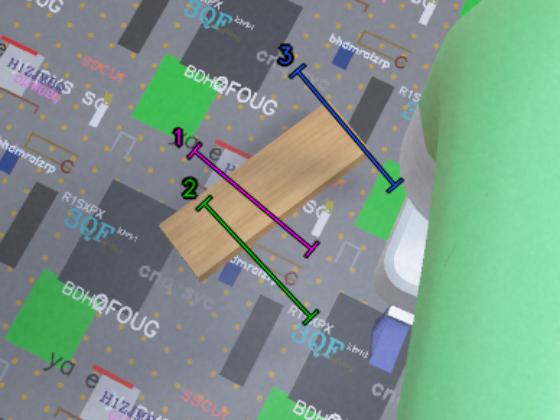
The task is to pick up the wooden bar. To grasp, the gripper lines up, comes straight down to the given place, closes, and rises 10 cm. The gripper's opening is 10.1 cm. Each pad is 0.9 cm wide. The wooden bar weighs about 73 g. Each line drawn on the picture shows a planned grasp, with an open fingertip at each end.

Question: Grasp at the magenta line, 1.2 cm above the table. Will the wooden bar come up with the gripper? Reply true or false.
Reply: true
